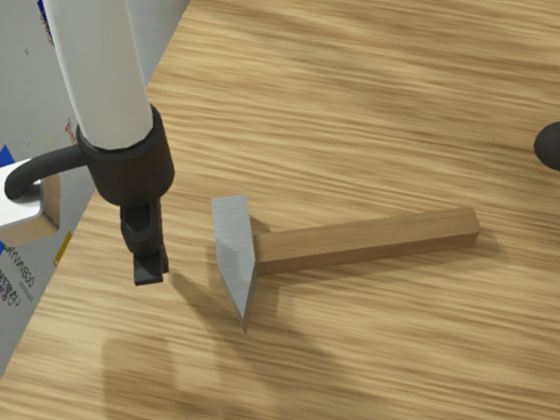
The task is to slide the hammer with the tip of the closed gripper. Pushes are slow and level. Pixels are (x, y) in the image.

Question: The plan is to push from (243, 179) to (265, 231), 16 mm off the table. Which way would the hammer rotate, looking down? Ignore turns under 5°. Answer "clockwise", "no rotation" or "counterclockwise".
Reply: no rotation
